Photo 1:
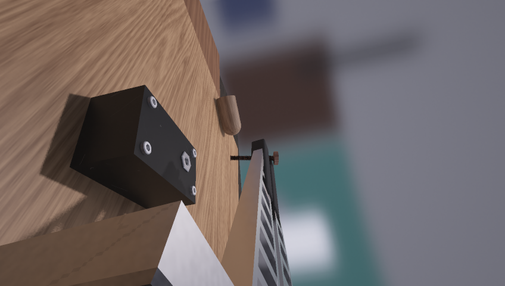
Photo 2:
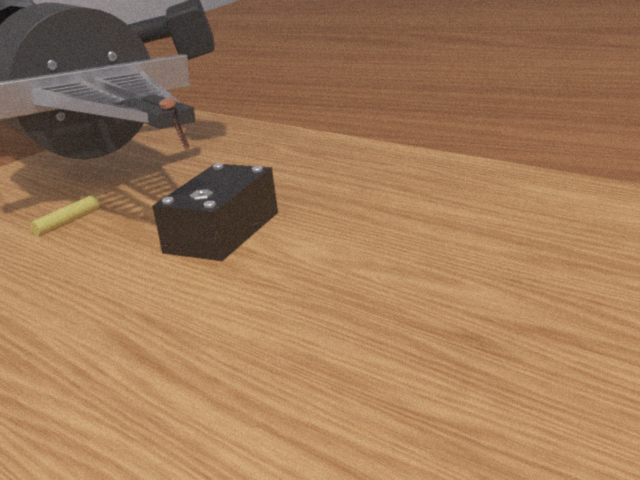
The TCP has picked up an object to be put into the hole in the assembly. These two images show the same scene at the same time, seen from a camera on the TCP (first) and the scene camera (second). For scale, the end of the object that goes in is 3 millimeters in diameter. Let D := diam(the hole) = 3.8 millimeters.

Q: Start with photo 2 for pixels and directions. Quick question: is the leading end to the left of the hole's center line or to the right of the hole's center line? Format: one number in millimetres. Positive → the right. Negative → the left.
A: -2.7
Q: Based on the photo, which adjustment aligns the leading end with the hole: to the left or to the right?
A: Right
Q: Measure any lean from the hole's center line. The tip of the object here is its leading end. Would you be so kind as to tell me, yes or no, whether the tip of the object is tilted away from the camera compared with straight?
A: Yes
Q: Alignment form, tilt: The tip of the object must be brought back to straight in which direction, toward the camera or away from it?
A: The tip must be brought back 7° toward the camera.
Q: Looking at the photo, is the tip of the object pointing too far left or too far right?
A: It's pointing too far right.
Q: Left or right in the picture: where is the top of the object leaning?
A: Left
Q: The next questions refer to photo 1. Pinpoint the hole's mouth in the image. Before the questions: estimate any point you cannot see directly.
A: (186, 161)
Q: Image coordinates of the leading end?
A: (230, 157)
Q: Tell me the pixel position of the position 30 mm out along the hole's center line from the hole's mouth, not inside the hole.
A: (241, 150)
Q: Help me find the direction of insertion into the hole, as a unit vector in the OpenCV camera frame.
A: [-0.97, 0.20, 0.11]
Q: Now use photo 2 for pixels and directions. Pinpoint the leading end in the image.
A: (187, 148)
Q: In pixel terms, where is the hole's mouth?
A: (201, 193)
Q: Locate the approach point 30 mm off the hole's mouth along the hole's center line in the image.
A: (190, 133)
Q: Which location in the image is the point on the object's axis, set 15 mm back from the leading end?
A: (174, 120)
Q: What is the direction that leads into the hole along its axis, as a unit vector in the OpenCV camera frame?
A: [0.11, 0.90, 0.43]
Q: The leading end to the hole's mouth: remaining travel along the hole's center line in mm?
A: 23.3 mm
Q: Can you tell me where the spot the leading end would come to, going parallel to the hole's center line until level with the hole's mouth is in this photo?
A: (195, 194)
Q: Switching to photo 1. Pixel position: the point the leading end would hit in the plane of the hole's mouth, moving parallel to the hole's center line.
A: (188, 166)
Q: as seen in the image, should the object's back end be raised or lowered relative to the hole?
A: it should be raised.
